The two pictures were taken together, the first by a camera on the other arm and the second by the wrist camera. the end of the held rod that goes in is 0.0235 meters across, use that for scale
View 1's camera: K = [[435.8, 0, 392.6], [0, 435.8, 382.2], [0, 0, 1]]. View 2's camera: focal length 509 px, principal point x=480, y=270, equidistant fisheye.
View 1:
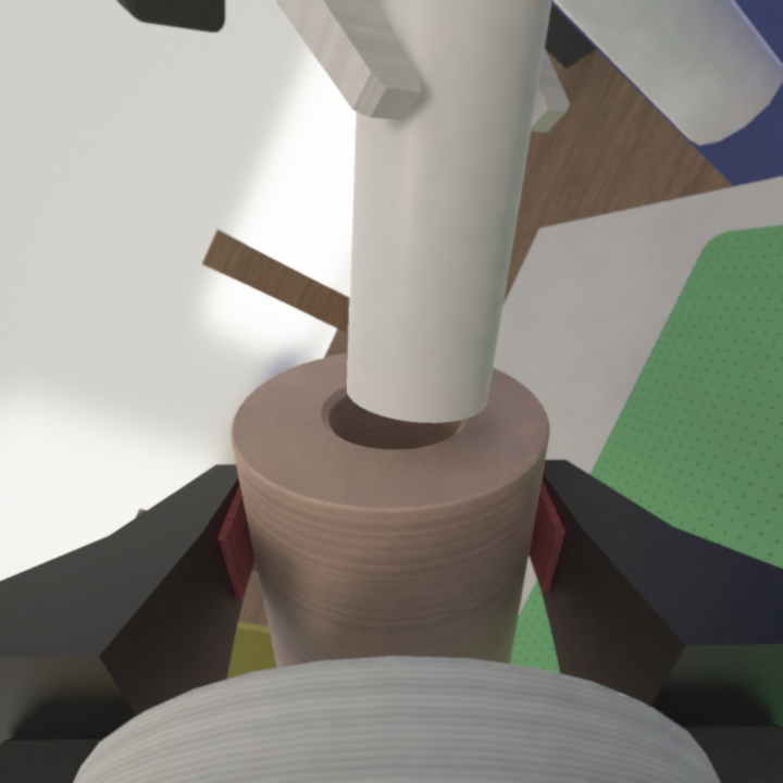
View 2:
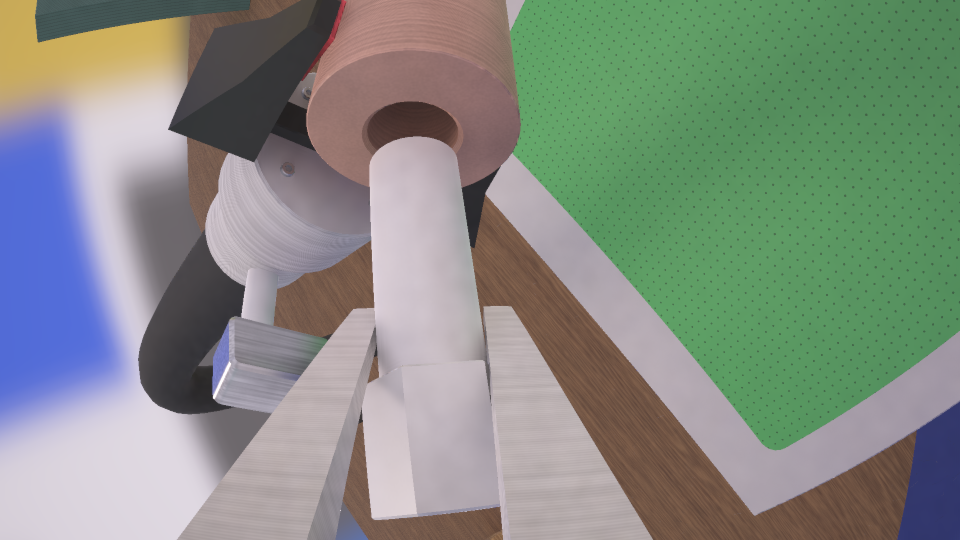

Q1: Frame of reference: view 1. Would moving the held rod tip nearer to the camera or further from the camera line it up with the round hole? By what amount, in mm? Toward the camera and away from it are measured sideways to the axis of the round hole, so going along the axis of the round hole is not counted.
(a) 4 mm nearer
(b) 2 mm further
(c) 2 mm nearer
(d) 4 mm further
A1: d
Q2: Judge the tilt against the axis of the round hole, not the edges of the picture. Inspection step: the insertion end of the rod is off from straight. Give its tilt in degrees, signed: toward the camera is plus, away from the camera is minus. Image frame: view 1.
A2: 4°
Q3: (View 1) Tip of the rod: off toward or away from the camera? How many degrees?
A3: Toward, 4°
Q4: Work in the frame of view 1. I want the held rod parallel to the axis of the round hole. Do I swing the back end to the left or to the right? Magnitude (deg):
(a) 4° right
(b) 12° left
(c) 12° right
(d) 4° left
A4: d
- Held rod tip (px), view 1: x=416, y=391
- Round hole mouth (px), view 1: x=395, y=407
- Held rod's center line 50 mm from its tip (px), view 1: x=451, y=25
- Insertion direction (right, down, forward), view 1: [0.01, 0.90, 0.43]
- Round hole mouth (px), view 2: x=412, y=137
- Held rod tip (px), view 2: x=413, y=166
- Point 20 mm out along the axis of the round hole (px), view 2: x=408, y=199
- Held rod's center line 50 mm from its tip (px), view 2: x=431, y=346
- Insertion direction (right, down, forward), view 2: [-0.03, -0.89, 0.45]
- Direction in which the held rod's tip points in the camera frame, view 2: [-0.14, -0.88, 0.45]
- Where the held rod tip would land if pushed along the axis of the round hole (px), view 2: x=414, y=150
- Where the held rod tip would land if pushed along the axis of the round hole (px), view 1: x=416, y=419
